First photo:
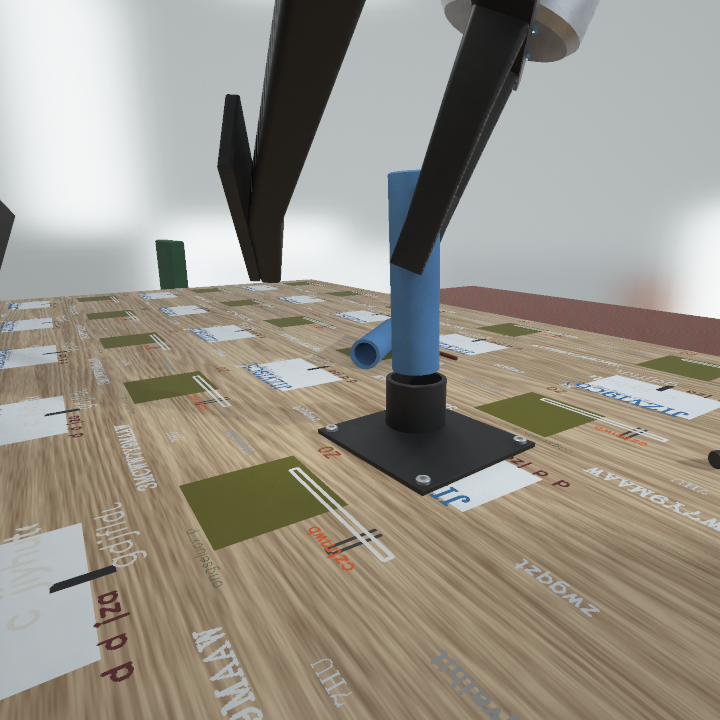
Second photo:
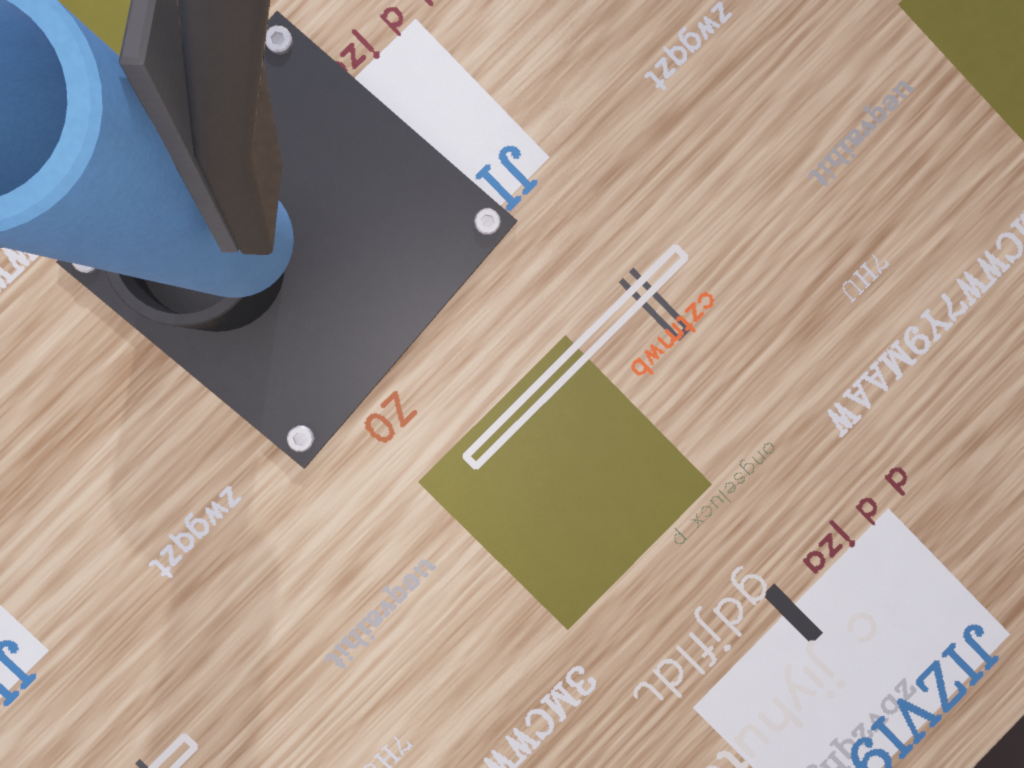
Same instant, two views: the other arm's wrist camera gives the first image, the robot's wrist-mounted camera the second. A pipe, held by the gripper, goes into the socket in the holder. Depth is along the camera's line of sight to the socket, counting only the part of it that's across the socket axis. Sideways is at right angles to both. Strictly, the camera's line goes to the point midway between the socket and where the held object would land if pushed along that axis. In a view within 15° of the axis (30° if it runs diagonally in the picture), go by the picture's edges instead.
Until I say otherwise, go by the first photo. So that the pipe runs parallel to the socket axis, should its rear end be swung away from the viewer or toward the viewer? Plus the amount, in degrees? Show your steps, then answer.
If it were straight, the pipe would be seen about 74° from end-on
It's seen about 73° from end-on
Its rear end leans 74 - 73 = 1° toward the viewer, so its tip points away from the viewer
=> away, 1°
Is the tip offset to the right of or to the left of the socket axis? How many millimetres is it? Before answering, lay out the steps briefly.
Tip at (415, 368), socket at (416, 377)
Gap along the axis ≈ 9.1 mm
Pushed straight in, it lands at (415, 384)
Its miss has a component of 0.8 px to the left
Scale that way ≈ 1.86 px/mm
Offset = 0.8 / 1.86 = 0.4 mm
=> left, 0.4 mm
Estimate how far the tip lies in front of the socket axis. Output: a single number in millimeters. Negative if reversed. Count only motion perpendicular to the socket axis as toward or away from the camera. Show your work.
The first photo: tip at (415, 368), socket at (416, 377)
The second photo: tip at (232, 238), socket at (179, 249)
Let g be the gap along the axis, d the offset away from the first photo's camera, and s the offset to the right in the first photo
s ≈ -0.4 mm
In the first photo it looks 4.6 mm out along the axis: 0.96 g + 0.3 d = 4.6
In the second photo it looks -8.4 mm out along the axis: 0.34 g + 0.82 d + 0.46 s = -8.4
Solving: g = 9.1 mm, d = -13.8 mm
=> 13.8
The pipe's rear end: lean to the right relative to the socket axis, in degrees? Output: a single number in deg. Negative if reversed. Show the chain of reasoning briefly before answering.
Tip at (415, 368)
50 mm back along its center line: (414, 271)
If it were straight, that would be at (417, 271)
The difference has a component of 3.1 px to the left
At about 2.03 px/mm, that's 3.1 / 2.03 = 1.5 mm
Its rear end leans asin(1.5 / 50) = 2° that way, so its tip points to the right
=> -2
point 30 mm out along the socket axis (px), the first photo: (417, 323)
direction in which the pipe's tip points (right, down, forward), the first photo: [0.04, 0.96, 0.28]
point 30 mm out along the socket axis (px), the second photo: (121, 224)
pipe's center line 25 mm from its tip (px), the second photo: (196, 219)
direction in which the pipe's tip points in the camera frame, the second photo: [-0.09, -0.05, 1.00]
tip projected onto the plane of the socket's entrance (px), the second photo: (244, 244)
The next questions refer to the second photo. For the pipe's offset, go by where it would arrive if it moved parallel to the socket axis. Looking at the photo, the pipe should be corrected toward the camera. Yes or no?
No
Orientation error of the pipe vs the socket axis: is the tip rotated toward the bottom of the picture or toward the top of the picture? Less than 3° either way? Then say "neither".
neither
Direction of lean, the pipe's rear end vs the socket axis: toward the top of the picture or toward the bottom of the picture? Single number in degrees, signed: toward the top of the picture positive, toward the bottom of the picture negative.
-1
